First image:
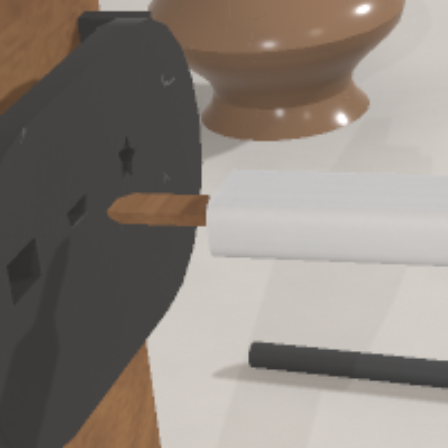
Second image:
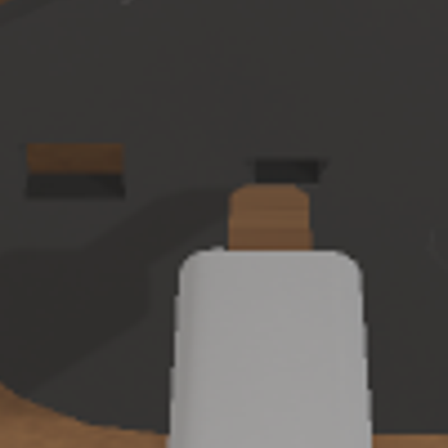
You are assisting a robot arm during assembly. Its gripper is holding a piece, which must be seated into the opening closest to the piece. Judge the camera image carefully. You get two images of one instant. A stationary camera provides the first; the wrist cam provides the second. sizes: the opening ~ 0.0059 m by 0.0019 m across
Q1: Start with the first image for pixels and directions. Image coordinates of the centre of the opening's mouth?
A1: x=78, y=211
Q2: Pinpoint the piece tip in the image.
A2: x=112, y=208
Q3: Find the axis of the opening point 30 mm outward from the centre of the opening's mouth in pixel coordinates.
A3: x=341, y=220
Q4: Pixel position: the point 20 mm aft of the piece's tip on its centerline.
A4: x=288, y=214
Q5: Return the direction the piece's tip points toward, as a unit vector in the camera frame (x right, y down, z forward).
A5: [-0.95, -0.05, 0.31]
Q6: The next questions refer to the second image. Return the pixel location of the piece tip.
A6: x=269, y=192
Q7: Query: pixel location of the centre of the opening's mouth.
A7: x=286, y=171
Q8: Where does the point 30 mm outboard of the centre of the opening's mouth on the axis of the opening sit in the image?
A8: x=290, y=427
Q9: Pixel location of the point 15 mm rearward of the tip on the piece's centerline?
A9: x=269, y=314
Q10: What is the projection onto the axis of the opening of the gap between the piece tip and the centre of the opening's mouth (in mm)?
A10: 4.7
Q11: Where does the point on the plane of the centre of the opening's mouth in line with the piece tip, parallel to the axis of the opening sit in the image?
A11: x=269, y=158
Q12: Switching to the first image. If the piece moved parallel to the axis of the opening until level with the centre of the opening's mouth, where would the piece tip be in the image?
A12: x=73, y=207
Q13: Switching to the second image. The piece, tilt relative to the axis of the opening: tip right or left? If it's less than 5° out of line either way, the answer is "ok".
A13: ok
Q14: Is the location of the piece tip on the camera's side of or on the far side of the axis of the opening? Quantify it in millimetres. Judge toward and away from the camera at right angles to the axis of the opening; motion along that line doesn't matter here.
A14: 1.0 mm to the camera's side
